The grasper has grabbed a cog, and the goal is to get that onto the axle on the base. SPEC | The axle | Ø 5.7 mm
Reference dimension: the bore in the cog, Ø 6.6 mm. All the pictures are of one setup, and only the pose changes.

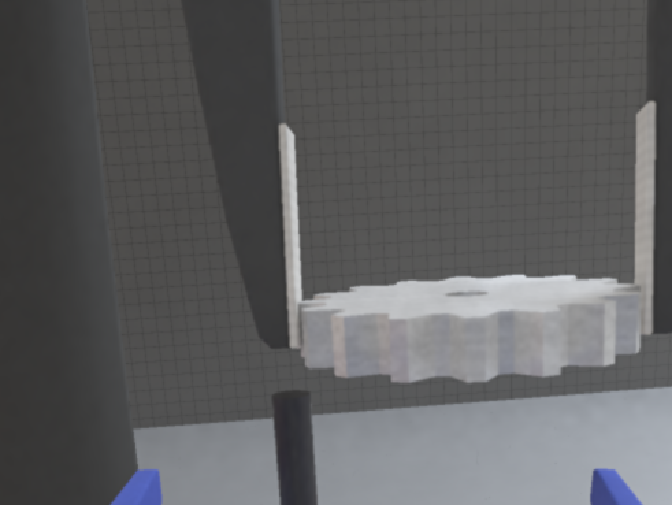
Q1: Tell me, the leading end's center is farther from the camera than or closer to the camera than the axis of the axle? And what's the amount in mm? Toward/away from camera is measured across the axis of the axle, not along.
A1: Farther, 6.0 mm
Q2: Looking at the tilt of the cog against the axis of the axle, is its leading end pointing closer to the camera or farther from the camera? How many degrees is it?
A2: 0.0 deg
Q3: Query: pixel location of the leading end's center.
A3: x=467, y=348

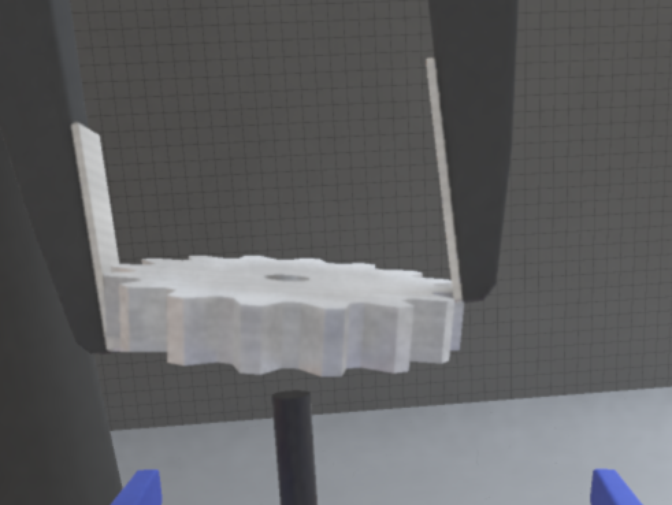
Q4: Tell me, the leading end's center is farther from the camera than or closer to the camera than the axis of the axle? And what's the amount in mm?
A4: Closer, 0.3 mm
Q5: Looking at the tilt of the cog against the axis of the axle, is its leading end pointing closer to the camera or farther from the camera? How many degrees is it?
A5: Farther, 2.7 deg
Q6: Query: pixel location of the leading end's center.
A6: x=285, y=335

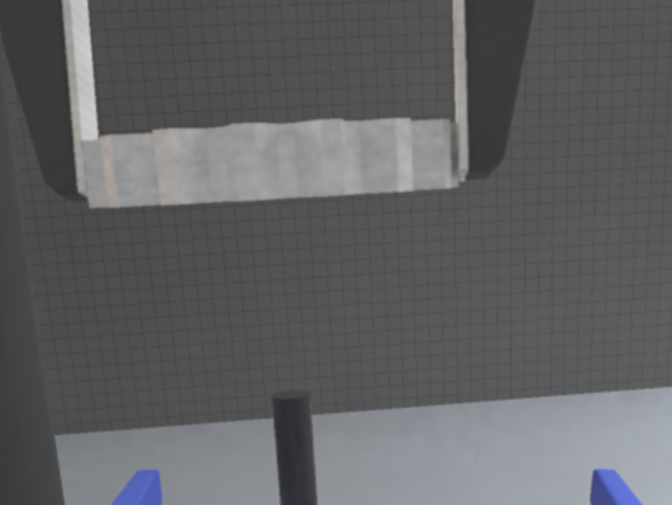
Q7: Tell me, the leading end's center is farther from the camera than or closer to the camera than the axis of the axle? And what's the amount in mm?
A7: 0.0 mm
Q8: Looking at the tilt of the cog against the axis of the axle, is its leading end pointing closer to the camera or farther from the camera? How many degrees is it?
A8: 0.0 deg
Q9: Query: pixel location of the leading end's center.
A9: x=276, y=196

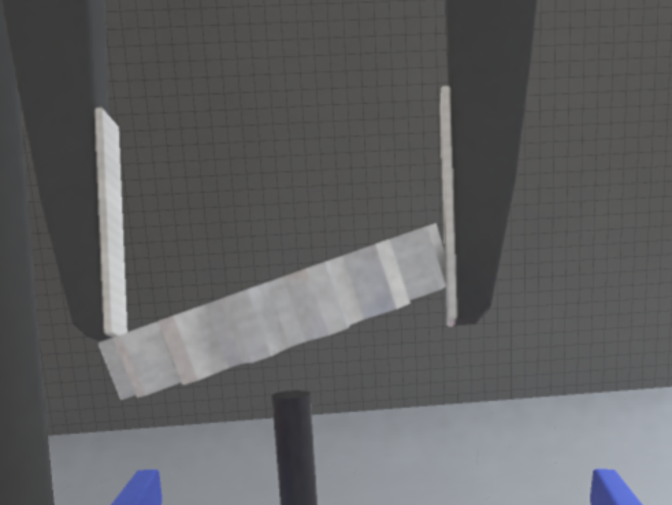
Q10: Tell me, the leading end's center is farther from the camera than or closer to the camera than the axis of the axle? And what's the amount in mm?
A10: Closer, 0.3 mm
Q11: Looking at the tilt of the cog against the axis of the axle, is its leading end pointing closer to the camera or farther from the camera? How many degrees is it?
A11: Closer, 5.3 deg
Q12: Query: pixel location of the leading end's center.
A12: x=286, y=337

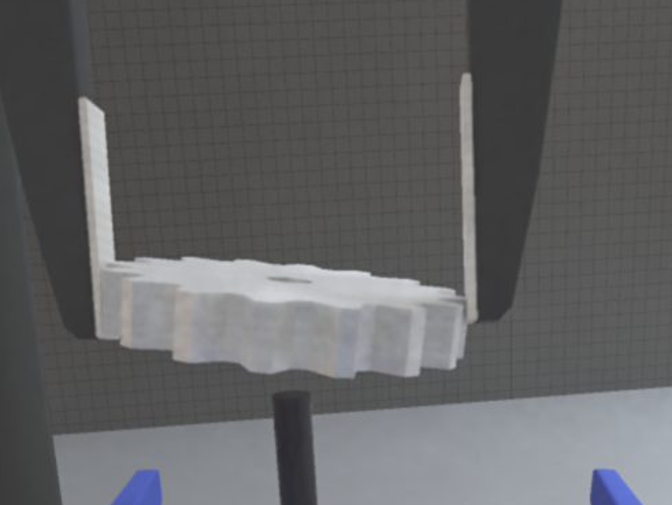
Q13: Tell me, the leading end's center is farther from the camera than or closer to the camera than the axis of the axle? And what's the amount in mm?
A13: Closer, 3.6 mm
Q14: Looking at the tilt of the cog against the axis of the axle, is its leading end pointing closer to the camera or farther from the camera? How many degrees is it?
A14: Farther, 0.9 deg
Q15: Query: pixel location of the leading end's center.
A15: x=284, y=338

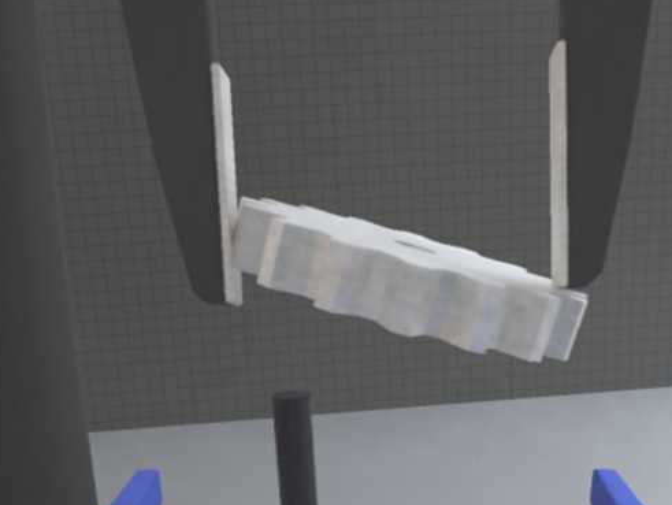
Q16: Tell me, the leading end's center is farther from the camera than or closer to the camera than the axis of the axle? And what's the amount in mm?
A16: Closer, 0.3 mm
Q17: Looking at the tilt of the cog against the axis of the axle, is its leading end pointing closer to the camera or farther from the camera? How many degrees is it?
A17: Farther, 2.3 deg
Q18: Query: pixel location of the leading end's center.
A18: x=399, y=303

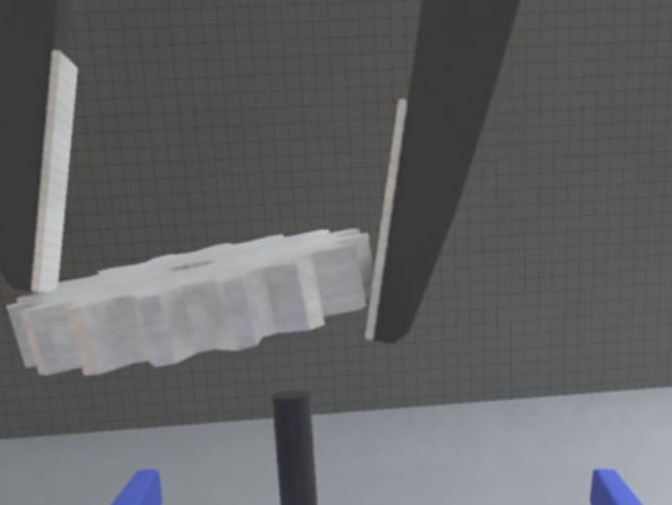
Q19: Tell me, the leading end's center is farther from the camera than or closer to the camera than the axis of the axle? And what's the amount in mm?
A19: Closer, 0.1 mm
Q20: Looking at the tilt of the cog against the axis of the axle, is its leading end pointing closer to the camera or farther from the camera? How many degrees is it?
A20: Farther, 1.9 deg
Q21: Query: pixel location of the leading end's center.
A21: x=204, y=323

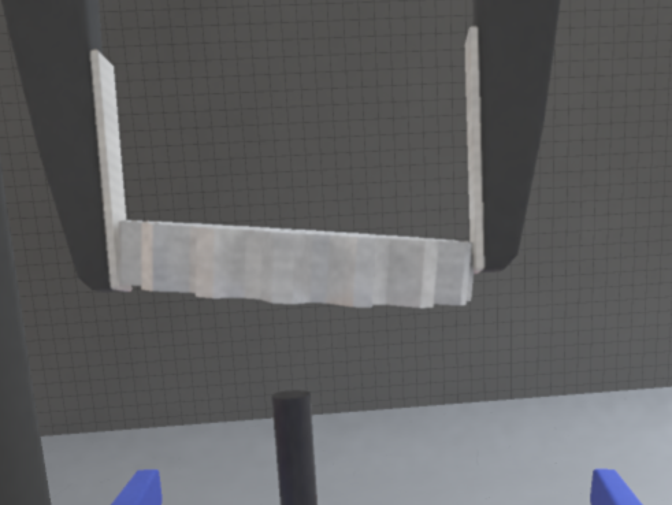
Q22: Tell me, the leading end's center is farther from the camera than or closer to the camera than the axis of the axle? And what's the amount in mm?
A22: Farther, 1.9 mm
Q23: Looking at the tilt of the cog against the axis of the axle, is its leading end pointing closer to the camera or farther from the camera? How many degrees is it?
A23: Closer, 1.8 deg
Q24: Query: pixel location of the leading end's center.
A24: x=296, y=289
